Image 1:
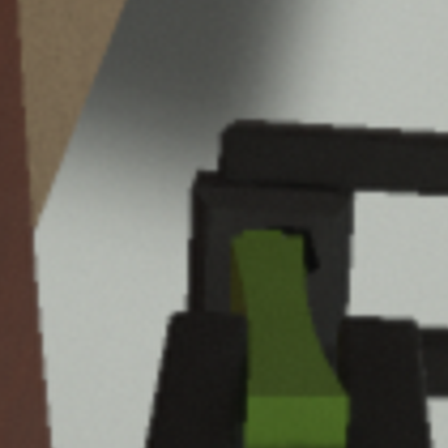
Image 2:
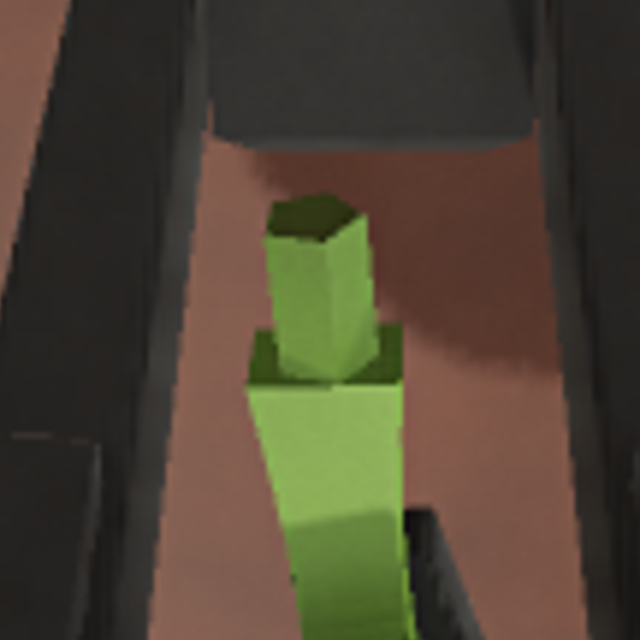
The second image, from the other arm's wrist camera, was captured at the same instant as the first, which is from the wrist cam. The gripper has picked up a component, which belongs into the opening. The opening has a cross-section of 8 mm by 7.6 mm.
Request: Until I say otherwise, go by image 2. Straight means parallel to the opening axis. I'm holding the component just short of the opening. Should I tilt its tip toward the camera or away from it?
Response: Toward the camera.
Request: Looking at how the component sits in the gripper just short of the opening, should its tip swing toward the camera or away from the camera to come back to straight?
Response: Its tip should swing 4.0° toward the camera.
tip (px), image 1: [261, 254]
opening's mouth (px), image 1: [286, 255]
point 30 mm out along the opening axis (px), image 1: [286, 317]
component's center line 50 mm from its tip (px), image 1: [291, 437]
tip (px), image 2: [310, 217]
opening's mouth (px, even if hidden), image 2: [341, 102]
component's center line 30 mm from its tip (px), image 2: [349, 559]
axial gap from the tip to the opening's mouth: 10.7 mm
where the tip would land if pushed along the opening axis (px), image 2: [308, 77]
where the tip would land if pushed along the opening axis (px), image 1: [263, 236]
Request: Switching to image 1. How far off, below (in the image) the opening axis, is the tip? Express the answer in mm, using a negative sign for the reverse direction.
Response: -2.3
